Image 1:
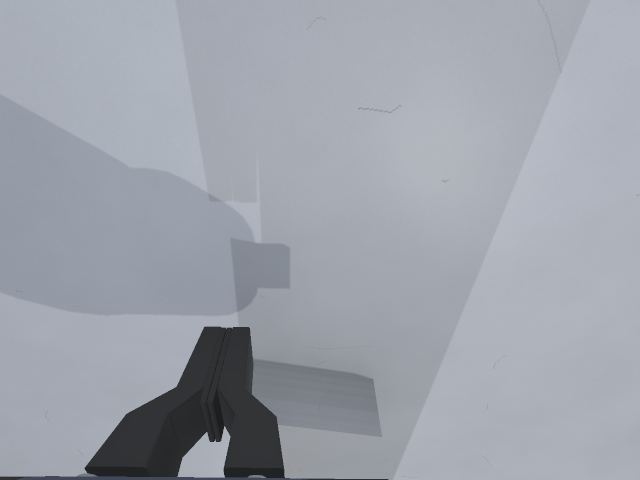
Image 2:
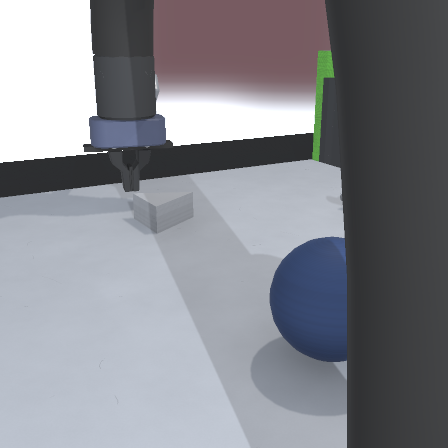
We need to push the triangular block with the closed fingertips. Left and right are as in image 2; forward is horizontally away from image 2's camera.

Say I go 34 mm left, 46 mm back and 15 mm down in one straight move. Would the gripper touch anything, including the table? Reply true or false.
false
